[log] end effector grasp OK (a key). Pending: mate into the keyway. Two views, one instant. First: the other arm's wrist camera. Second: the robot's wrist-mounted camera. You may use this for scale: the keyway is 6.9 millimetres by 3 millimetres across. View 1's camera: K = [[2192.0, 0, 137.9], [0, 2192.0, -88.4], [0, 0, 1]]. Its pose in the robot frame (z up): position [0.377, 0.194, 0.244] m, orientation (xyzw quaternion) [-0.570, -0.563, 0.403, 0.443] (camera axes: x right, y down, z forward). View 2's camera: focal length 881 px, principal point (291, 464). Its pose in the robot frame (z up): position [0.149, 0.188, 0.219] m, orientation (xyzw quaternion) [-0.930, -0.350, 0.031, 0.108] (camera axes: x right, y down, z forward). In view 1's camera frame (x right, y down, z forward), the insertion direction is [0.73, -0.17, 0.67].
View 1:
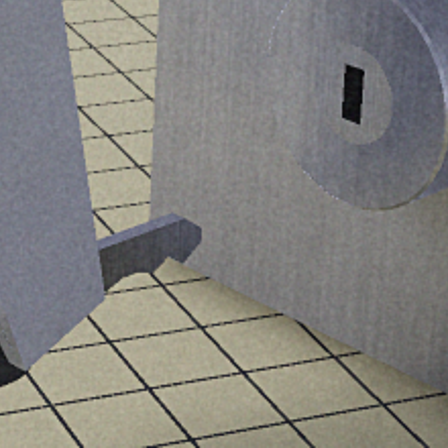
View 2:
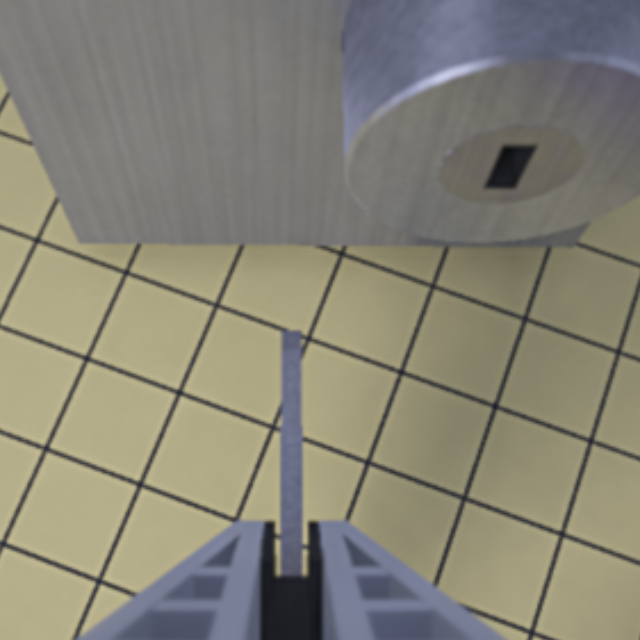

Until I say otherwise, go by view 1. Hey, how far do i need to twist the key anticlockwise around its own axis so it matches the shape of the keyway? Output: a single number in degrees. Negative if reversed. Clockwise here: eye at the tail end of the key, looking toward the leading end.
-1
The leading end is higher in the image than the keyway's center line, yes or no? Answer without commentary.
No
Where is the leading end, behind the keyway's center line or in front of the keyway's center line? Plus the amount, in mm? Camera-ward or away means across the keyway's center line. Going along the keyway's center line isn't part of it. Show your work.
View 1: leading end at (195, 231), keyway at (353, 94)
View 2: leading end at (291, 333), keyway at (509, 167)
Let g be the gap along the axis, d the offset away from view 1's camera, and s the offset downward in view 1
s ≈ 9.2 mm
In view 1 it looks 24.1 mm out along the axis: 0.7 g + 0.72 d - 0.02 s = 24.1
In view 2 it looks -23.9 mm across the axis (right is positive): -0.96 d + 0.27 s = -23.9
Solving: g = 6.4 mm, d = 27.5 mm
Answer: Behind, 27.5 mm
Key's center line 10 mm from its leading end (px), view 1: (136, 253)
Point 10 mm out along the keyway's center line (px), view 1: (295, 113)
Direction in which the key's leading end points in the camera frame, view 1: [0.73, -0.17, 0.67]
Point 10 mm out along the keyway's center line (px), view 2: (516, 275)
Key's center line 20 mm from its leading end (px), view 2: (291, 515)
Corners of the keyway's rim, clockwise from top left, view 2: (502, 144), (538, 144), (515, 188), (483, 188)
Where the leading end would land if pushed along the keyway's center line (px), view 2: (291, 277)
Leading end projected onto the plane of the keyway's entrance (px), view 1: (231, 218)
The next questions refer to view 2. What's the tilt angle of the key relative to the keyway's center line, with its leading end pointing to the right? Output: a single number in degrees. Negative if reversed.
0
